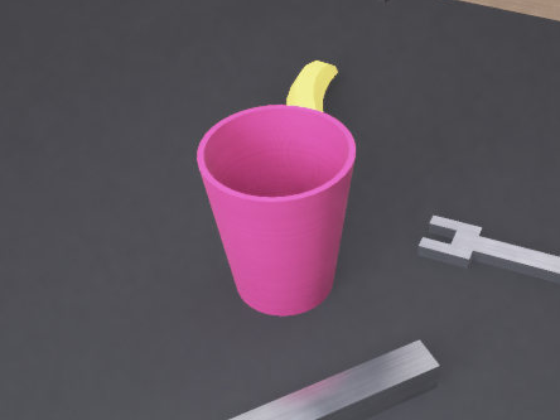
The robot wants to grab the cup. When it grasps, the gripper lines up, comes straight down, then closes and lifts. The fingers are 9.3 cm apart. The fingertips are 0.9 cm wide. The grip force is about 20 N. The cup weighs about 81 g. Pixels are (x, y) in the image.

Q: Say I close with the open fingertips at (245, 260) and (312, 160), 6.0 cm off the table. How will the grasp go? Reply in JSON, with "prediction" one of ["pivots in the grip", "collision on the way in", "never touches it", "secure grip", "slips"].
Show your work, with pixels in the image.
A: Way in: clear.
The fingers overlap it by 4.1 cm from their tips.
Width at the pads: 8.6 cm
Once gripped, the pads press on it head-on.
Weight: about 81 g
Center of mass: (281, 222), 0.1 cm horizontally from the middle of where it's gripped
The pads can hold that.
Answer: {"prediction": "secure grip"}
